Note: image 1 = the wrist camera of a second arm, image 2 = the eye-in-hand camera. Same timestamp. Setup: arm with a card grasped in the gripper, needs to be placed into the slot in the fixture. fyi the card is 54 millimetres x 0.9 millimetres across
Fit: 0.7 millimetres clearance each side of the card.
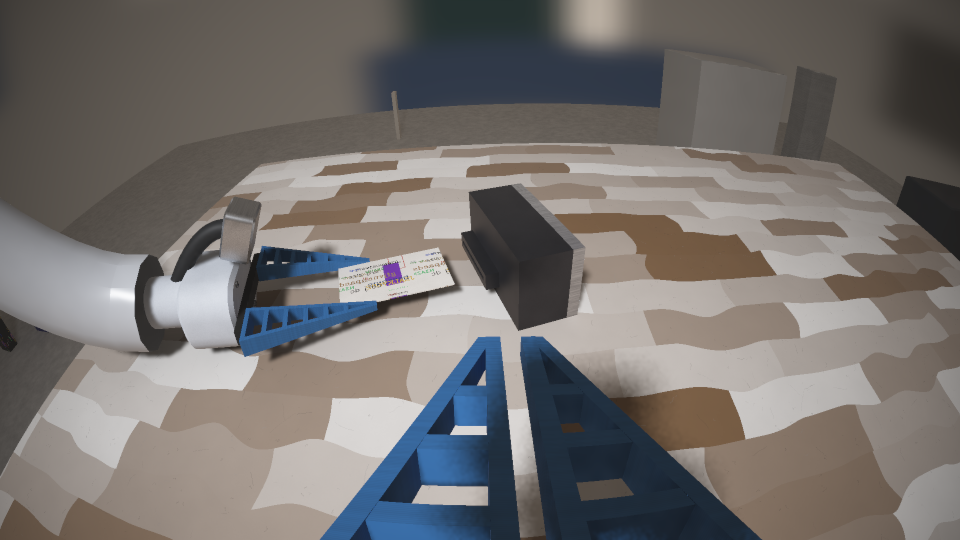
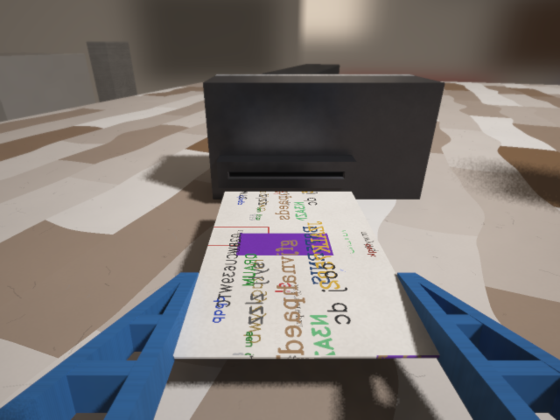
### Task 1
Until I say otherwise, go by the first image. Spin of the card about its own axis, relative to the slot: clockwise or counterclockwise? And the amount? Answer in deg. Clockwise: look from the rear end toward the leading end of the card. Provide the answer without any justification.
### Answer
0 degrees

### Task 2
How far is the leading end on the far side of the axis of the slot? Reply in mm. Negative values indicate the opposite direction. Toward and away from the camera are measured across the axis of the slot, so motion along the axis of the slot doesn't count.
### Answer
0

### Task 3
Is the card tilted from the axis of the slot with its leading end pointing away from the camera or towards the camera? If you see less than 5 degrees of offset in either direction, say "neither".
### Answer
neither

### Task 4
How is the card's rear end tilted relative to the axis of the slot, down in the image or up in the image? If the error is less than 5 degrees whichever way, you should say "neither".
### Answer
neither

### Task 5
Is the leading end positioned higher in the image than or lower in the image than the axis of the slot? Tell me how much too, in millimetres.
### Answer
0 mm
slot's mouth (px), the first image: [472, 259]
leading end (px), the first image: [446, 264]
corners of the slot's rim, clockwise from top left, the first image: [463, 241], [483, 277], [483, 279], [463, 243]
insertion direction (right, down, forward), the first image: [0.95, -0.21, 0.22]
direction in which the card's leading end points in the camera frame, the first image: [0.95, -0.21, 0.22]
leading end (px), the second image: [288, 192]
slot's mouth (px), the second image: [286, 175]
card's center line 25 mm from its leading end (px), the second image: [291, 219]
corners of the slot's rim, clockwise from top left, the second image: [229, 172], [343, 172], [342, 177], [229, 177]
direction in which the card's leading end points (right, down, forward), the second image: [0.00, -0.45, 0.89]
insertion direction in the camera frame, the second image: [0.00, -0.46, 0.89]
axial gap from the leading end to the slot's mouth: 22 mm
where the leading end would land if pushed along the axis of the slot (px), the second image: [286, 174]
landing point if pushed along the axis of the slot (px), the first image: [472, 259]

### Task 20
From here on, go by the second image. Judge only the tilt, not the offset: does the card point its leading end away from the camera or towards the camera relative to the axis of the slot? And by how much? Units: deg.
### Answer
0 degrees
